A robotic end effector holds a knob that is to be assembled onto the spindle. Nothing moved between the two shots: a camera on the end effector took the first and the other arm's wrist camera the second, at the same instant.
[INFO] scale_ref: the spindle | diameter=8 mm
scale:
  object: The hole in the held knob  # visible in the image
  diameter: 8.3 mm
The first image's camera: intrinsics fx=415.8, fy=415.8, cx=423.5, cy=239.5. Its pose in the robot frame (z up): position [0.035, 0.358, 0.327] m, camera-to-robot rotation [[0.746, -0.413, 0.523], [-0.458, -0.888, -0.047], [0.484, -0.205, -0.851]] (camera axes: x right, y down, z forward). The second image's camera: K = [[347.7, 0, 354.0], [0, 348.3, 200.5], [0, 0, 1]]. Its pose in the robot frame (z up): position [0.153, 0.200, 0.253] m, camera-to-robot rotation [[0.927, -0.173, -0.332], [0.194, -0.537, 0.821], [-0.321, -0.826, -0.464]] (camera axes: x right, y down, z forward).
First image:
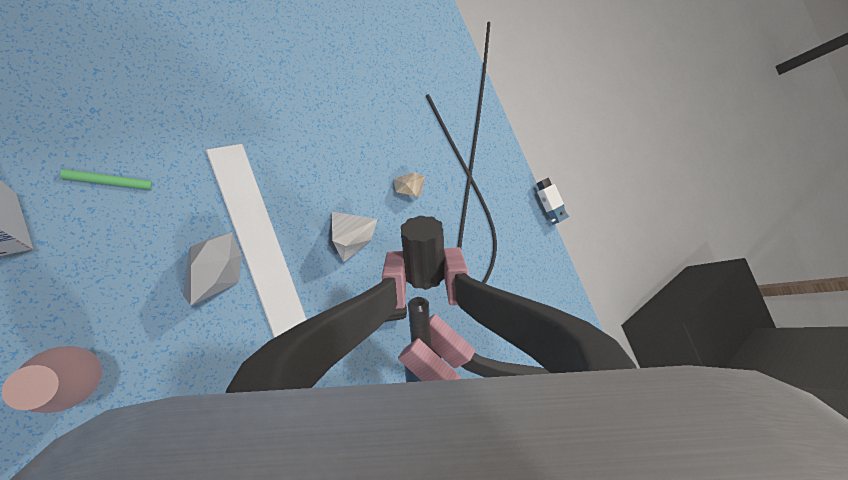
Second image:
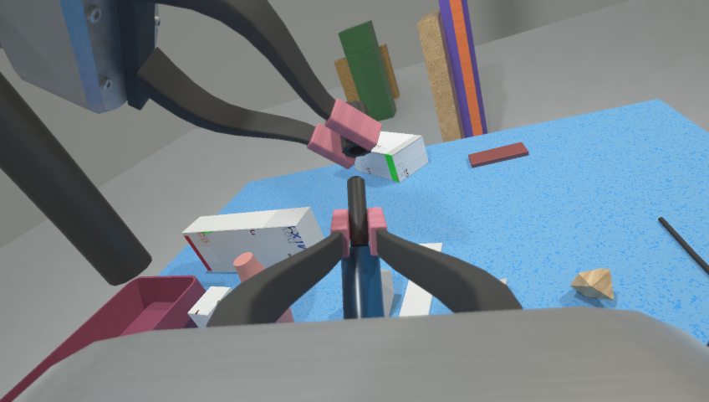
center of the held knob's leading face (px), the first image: (425, 275)
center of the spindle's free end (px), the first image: (418, 301)
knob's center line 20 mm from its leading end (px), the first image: (421, 230)
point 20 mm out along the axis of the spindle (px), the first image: (414, 258)
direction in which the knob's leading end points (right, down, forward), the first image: [0.05, 0.78, 0.62]
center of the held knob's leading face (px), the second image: (357, 150)
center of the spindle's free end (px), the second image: (355, 178)
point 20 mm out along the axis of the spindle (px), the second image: (353, 138)
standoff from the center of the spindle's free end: 12.2 mm
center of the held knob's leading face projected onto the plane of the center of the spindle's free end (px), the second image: (359, 175)
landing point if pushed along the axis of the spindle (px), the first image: (426, 300)

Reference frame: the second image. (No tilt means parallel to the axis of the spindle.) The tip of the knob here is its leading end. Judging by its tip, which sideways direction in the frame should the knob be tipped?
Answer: Left

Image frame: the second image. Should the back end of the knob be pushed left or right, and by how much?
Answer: Right, 3°

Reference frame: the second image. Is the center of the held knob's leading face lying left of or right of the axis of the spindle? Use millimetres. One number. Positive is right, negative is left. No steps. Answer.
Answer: 1.6

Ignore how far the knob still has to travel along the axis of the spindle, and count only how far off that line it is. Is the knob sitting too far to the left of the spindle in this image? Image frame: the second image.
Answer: No

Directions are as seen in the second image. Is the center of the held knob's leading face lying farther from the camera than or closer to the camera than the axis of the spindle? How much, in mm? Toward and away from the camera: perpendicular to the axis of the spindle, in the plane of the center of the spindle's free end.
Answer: closer, 2.7 mm
